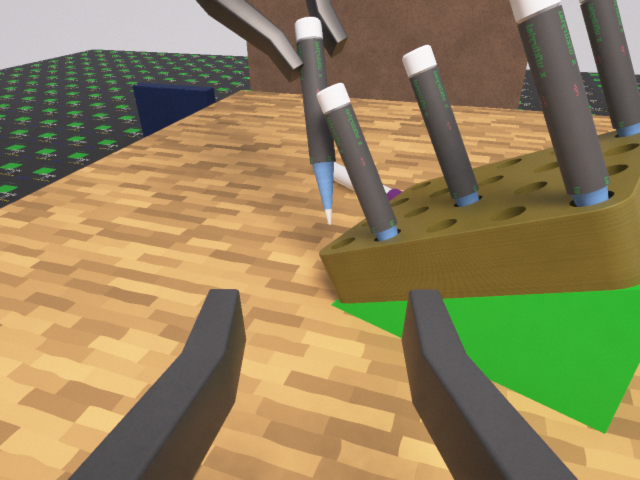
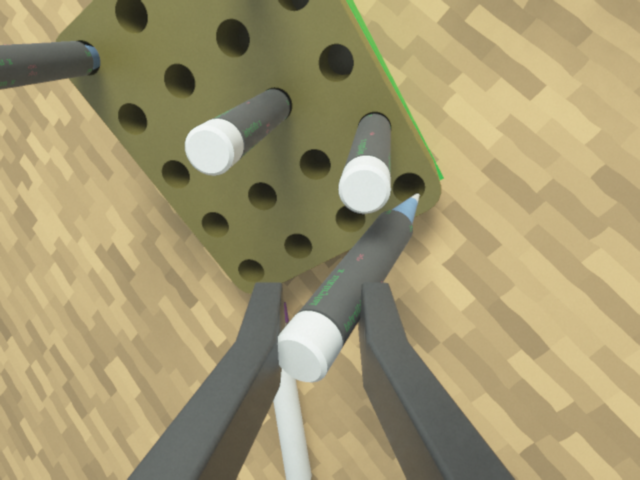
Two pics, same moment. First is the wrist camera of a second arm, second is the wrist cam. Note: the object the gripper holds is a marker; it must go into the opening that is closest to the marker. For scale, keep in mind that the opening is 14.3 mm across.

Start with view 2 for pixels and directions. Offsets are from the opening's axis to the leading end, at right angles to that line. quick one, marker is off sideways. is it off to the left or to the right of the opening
to the right

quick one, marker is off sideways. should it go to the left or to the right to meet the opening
to the left

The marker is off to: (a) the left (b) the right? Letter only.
b

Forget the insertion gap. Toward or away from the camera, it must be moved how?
Away from the camera

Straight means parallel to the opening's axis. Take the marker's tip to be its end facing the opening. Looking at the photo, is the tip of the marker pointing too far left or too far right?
It's pointing too far right.
